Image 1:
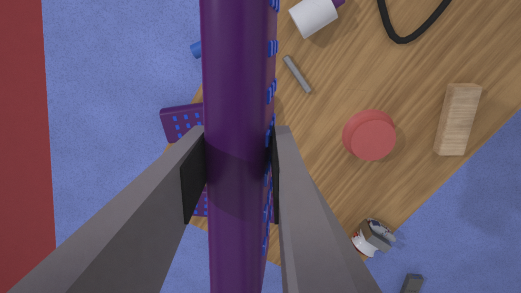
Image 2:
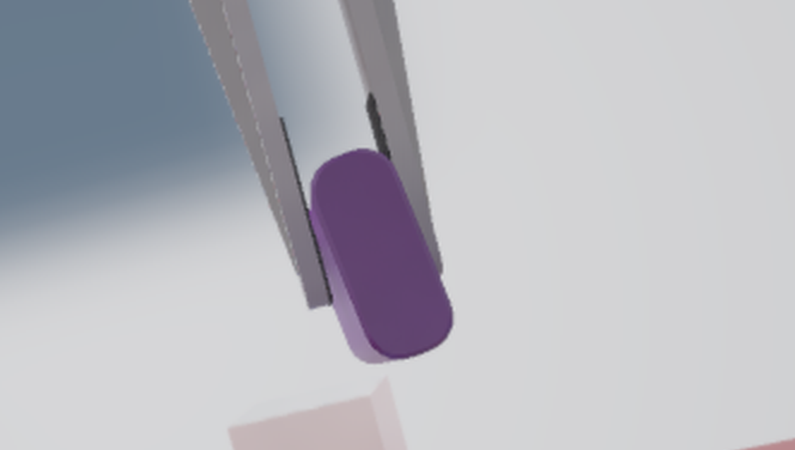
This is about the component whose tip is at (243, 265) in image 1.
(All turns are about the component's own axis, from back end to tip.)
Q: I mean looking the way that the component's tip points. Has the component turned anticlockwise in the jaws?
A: no
